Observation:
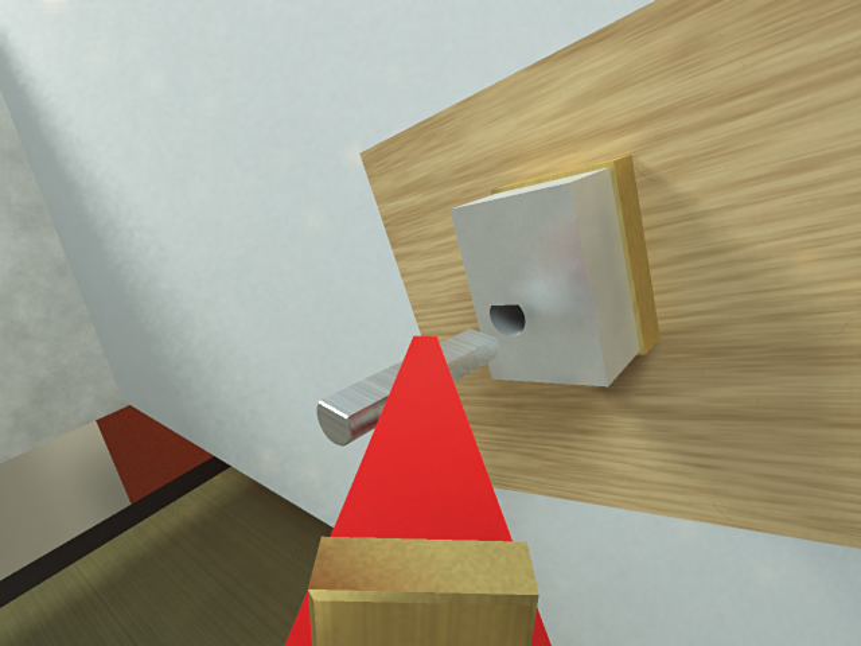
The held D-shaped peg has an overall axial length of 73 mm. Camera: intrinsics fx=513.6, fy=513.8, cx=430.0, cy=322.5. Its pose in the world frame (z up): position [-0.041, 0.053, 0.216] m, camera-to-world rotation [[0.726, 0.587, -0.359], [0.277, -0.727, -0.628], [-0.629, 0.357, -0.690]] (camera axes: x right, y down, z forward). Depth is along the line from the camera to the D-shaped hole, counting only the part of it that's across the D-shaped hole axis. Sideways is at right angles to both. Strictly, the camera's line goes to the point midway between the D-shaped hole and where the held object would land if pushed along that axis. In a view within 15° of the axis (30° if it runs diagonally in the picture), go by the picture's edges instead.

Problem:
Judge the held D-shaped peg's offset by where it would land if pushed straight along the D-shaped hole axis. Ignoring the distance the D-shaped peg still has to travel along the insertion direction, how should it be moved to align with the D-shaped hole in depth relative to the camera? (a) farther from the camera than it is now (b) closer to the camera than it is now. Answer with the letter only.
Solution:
b

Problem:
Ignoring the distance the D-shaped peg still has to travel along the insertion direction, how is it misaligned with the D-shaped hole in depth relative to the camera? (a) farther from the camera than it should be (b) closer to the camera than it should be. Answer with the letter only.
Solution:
a

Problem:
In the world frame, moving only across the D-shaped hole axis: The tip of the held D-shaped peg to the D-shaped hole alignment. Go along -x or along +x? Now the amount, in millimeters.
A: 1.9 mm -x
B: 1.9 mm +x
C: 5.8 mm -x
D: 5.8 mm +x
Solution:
A

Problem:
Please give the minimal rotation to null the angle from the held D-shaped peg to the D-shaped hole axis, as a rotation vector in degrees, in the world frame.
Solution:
[4, 3, 0]

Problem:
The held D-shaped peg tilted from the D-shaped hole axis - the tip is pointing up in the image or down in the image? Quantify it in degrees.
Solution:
4 degrees down

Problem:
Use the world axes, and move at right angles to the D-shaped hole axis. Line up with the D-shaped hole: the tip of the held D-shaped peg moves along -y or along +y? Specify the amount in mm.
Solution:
3.3 mm +y

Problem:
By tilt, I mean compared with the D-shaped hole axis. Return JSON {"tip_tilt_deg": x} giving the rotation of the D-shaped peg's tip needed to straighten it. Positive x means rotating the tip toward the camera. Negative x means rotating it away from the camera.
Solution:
{"tip_tilt_deg": 3}

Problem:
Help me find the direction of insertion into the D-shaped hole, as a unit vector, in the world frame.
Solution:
[0.00, 0.00, -1.00]

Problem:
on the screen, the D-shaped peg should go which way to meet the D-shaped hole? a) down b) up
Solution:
b

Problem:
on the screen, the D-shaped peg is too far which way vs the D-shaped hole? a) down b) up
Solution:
a

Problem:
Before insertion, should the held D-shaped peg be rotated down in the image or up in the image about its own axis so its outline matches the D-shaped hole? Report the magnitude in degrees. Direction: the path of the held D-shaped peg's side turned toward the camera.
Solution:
18 degrees up

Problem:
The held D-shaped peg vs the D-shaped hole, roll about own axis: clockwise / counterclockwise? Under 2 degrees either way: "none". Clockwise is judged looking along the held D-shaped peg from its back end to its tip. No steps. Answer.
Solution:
clockwise
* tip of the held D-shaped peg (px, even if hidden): [482, 343]
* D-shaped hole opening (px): [507, 317]
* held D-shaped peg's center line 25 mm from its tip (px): [441, 364]
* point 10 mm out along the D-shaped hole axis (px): [493, 326]
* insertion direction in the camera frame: [0.63, -0.36, 0.69]
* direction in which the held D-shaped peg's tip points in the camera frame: [0.64, -0.27, 0.72]

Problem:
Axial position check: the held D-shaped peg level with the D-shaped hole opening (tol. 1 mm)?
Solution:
no
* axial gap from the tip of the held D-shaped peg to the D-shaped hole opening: 18.2 mm
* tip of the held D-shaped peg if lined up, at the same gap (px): [481, 333]
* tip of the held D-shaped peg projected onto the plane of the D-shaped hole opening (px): [507, 325]
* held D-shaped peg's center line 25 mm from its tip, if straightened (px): [442, 370]
